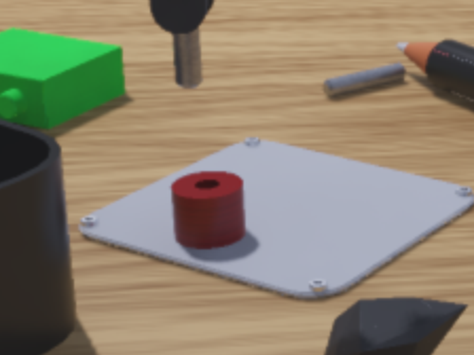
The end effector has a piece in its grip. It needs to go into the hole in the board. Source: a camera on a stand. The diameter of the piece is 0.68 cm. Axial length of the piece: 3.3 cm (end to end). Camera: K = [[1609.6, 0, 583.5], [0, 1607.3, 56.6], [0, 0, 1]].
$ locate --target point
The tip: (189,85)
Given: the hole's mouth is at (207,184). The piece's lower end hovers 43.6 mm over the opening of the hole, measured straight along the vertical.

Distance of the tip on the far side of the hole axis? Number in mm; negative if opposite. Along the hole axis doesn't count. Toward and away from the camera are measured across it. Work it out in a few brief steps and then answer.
Tip at (189,85), hole at (207,184)
Gap along the axis ≈ 43.6 mm
Pushed straight in, it lands at (199,242)
Its miss has a component of 57.3 px nearer to the camera
Scale that way ≈ 1.47 px/mm
Offset = 57.3 / 1.47 = 39.0 mm
Final answer: -39.0

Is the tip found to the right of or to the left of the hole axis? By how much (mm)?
3.0 mm left

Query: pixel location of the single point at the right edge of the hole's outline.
(219,183)

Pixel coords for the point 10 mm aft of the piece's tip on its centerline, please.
(186,48)

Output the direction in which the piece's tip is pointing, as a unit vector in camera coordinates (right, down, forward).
[-0.02, 0.95, 0.32]

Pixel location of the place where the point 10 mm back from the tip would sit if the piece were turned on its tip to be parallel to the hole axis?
(186,48)

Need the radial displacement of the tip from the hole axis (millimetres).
39.2
